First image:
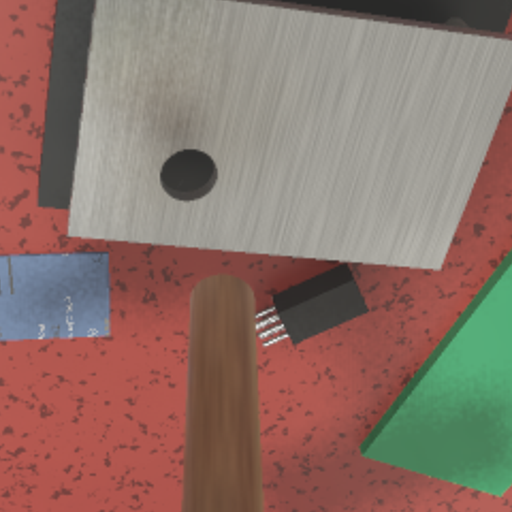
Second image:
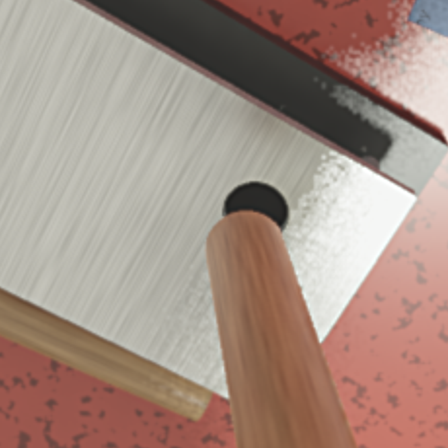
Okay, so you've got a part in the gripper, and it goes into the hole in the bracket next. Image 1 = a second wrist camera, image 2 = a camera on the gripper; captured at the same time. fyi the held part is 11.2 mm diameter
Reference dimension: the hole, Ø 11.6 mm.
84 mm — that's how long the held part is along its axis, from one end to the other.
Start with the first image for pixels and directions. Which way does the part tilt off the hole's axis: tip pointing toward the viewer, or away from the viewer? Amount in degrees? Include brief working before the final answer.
If it were straight, the part would be seen about 36° from end-on
It's seen about 39° from end-on
Its back end leans 39 - 36 = 3° away from the viewer, so its tip points toward the viewer
Answer: 3° toward
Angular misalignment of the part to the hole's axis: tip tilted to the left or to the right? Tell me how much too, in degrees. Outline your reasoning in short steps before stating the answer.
Tip at [222, 299]
30 mm back along its center line: [222, 427]
If it were straight, that would be at [252, 416]
The difference has a component of 31.9 px to the left
At about 6.76 px/mm, that's 31.9 / 6.76 = 4.7 mm
Its back end leans asin(4.7 / 30) = 9° that way, so its tip points to the right
Answer: 9° right
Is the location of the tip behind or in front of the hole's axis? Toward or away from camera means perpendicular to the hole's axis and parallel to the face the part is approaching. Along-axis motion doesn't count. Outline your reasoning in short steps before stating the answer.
The first image: tip at [222, 299], hole at [188, 175]
The second image: tip at [245, 248], hole at [255, 213]
Let g be the gap along the axis, d the offset away from the first image's camera, and s the offset to the right in the first image
s ≈ 0.3 mm
In the first image it looks 22.2 mm out along the axis: 0.48 g + 0.88 d = 22.2
In the second image it looks 5.1 mm out along the axis: 0.36 g - 0.93 d + 0.05 s = 5.1
Solving: g = 32.9 mm, d = 7.3 mm
Answer: Behind
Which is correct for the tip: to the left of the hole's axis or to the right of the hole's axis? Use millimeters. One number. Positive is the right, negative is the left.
0.3
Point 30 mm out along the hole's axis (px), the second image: [244, 285]
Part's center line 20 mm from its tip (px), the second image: [260, 308]
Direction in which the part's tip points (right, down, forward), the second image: [-0.18, -0.44, 0.88]
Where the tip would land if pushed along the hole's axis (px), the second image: [258, 173]
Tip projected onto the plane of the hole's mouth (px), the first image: [197, 205]
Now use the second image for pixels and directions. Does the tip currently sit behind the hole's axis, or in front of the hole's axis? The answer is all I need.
In front
